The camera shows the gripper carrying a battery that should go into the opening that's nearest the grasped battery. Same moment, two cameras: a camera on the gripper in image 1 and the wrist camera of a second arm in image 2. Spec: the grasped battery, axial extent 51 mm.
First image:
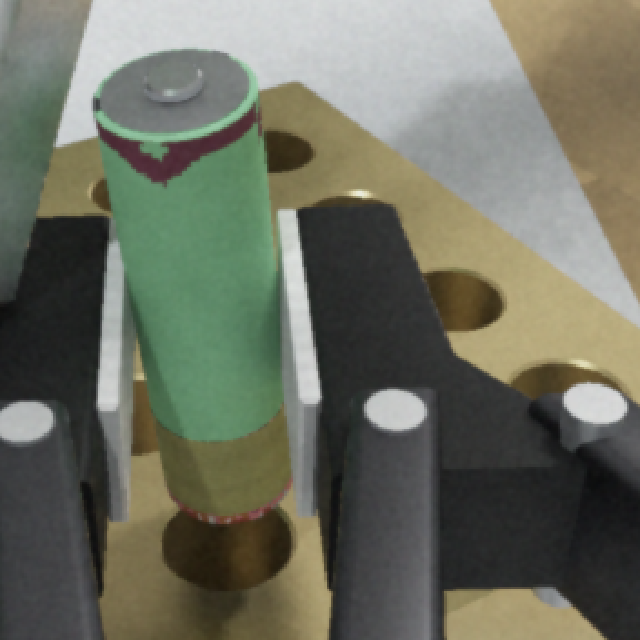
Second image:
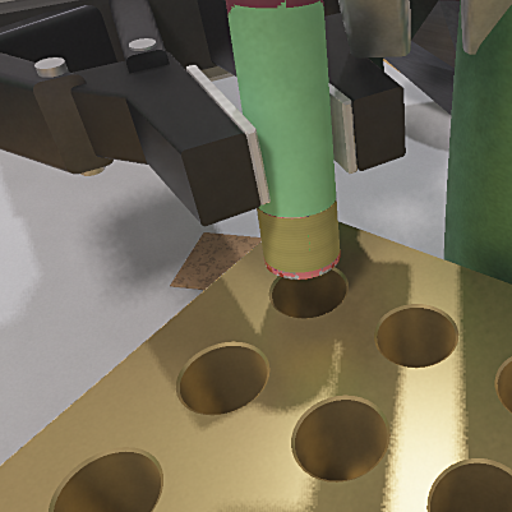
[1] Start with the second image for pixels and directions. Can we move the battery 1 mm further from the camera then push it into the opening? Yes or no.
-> No. Tilt the battery's upper end 2.6° to the left and 6.9° nearer to the camera, pivoting on its tip. Then make that move, and slide it straight in.
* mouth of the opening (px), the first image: (226,537)
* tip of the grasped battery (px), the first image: (229,475)
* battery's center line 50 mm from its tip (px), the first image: (174,89)
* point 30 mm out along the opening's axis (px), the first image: (221,328)
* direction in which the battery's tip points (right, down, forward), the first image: [0.12, 0.74, 0.66]
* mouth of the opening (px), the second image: (309,289)
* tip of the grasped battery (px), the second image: (302,258)
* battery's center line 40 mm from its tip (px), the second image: (280,48)
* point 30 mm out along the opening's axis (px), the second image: (289,164)
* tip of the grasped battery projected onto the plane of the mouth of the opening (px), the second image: (308,292)
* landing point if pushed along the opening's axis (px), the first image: (231,533)
